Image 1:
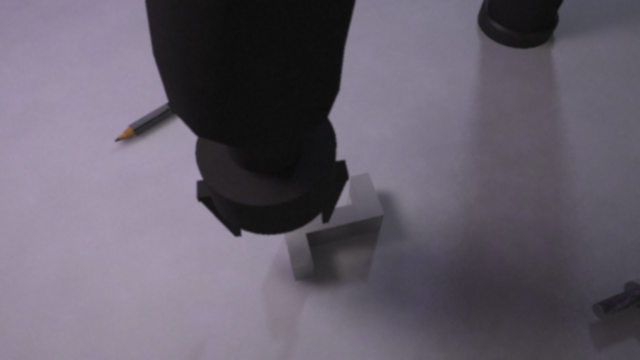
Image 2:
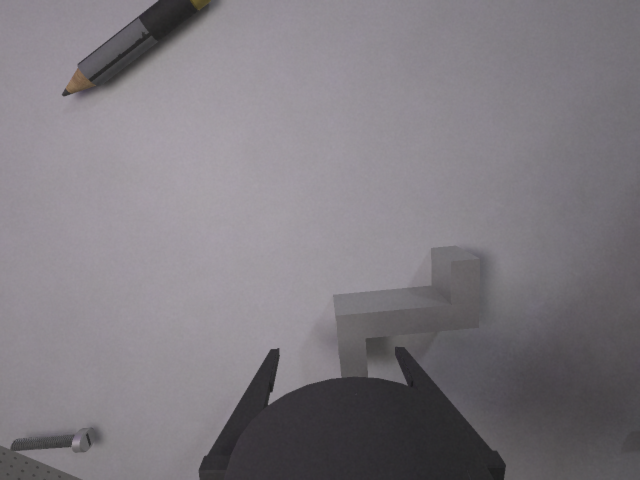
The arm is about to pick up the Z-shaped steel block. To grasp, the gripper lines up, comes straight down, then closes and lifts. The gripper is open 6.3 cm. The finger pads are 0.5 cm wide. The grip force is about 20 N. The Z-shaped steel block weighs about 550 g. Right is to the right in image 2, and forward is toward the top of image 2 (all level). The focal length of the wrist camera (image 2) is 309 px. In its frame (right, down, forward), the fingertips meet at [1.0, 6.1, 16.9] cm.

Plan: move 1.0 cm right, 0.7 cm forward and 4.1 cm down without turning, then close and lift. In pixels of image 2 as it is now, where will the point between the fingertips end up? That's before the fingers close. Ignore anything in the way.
[348, 307]

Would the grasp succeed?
No.

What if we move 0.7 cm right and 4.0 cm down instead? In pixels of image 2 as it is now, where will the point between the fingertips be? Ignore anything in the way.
[343, 317]

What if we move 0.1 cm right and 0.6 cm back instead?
[339, 361]

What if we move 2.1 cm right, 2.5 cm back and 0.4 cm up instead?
[375, 395]

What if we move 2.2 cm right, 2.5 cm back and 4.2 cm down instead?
[364, 348]

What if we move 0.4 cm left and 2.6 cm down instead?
[329, 327]

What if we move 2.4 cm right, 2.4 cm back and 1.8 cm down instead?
[373, 369]

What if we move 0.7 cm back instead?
[337, 362]

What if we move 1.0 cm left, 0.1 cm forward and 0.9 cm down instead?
[318, 340]
